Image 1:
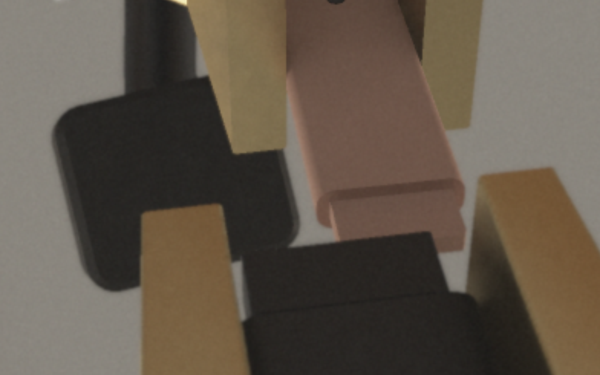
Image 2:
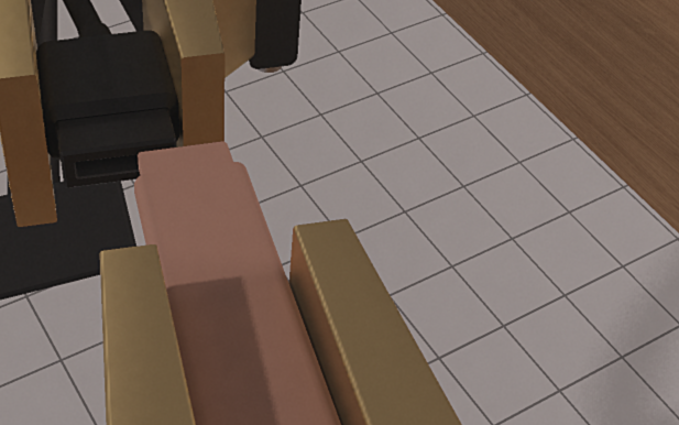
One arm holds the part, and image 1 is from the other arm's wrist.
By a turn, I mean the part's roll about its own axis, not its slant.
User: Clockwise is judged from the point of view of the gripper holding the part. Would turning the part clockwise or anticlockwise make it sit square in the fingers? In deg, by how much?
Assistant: 0 degrees

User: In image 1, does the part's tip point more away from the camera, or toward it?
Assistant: Toward

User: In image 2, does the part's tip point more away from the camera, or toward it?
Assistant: Away
